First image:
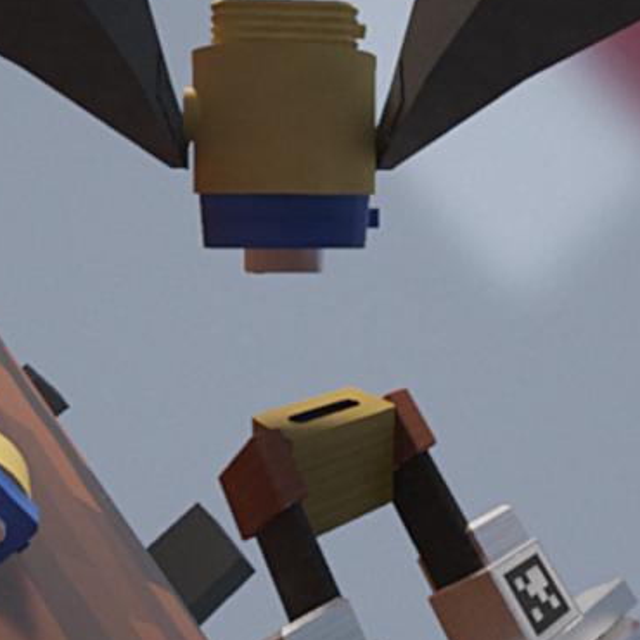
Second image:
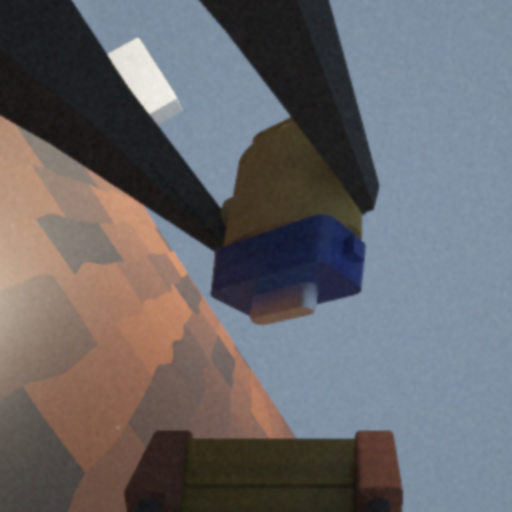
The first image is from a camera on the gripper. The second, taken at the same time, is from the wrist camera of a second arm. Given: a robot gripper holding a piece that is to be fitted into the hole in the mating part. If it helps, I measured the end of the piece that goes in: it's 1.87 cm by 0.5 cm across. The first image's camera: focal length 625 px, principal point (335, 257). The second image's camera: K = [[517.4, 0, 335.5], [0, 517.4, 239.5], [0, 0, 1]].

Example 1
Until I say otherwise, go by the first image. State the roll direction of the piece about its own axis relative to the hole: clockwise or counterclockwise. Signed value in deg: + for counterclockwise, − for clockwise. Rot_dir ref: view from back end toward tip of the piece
-34
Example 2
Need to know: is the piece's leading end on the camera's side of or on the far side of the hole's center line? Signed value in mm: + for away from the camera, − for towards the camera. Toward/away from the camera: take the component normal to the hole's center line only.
10
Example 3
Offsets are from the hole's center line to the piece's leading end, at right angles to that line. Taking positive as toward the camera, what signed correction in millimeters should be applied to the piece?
+10 mm
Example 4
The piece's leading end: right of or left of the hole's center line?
left
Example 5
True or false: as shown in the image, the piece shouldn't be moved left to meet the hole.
True
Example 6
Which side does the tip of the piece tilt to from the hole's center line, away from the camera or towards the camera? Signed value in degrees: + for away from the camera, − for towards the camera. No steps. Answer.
-4
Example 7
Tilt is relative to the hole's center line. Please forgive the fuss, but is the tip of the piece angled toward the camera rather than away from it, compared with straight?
Yes
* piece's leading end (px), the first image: (285, 272)
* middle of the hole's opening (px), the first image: (324, 410)
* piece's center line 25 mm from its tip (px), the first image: (285, 162)
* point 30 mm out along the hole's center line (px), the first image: (325, 277)
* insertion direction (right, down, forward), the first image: [-0.01, 0.99, 0.15]
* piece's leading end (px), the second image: (281, 316)
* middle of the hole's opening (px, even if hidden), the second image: (275, 443)
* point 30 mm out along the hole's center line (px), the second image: (283, 292)
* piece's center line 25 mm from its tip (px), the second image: (291, 226)
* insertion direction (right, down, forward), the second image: [0.00, 0.89, -0.46]
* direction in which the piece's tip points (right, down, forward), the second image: [-0.04, 0.86, -0.51]
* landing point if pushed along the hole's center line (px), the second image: (274, 450)
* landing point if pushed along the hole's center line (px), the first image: (285, 394)
